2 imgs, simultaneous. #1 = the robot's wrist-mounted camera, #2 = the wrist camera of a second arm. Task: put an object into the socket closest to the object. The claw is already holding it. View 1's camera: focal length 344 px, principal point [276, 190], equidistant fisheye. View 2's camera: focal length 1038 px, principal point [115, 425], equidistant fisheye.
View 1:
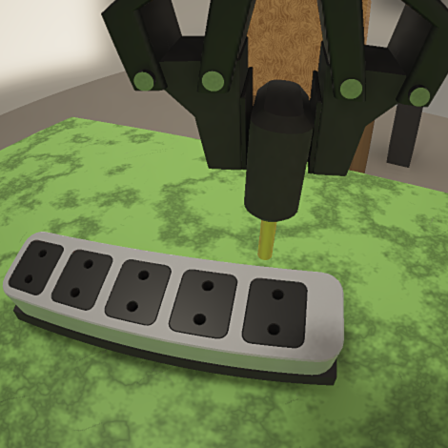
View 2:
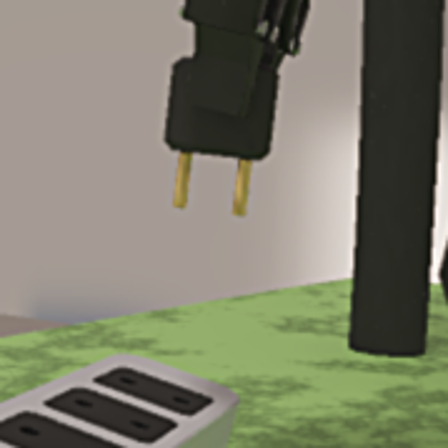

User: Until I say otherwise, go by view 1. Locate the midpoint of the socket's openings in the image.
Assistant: [276, 311]

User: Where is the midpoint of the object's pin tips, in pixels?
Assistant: [266, 235]

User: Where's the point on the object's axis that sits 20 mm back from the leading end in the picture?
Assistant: [272, 184]

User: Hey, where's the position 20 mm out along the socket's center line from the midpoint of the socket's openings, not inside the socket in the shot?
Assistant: [277, 291]

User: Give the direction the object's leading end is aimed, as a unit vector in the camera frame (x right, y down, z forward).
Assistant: [-0.11, 0.82, 0.57]

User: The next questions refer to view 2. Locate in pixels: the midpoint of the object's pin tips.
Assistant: [208, 211]

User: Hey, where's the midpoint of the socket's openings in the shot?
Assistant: [154, 390]

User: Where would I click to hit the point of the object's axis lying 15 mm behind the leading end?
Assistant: [214, 163]

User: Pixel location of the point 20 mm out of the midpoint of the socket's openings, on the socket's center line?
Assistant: [169, 333]

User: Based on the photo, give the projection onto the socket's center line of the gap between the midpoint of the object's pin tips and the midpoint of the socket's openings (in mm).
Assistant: 62

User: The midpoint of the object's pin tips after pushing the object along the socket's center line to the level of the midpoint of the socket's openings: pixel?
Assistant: [159, 397]

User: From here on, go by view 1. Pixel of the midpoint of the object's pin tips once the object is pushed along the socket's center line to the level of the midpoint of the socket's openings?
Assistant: [263, 317]

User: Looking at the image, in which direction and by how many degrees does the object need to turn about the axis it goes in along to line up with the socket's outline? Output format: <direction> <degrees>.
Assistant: clockwise 3

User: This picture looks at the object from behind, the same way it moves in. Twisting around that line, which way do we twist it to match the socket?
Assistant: Clockwise.

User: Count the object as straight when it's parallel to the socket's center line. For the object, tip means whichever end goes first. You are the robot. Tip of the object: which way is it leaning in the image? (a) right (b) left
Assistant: b

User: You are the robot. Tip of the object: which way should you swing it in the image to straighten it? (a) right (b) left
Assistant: a

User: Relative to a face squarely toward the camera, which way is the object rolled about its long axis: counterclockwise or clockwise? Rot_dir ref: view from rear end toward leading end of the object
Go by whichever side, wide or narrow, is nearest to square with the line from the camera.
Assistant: Counterclockwise

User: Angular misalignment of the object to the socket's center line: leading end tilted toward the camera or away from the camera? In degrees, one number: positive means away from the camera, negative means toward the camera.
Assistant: -9

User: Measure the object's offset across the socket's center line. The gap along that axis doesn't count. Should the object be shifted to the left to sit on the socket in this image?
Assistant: No

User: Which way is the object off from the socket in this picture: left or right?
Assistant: left

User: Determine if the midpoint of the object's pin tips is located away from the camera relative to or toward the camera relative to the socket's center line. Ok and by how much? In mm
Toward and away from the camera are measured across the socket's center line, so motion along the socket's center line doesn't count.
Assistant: 4 mm toward

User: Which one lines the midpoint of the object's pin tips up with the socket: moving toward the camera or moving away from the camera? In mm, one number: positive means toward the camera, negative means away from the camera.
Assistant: -4
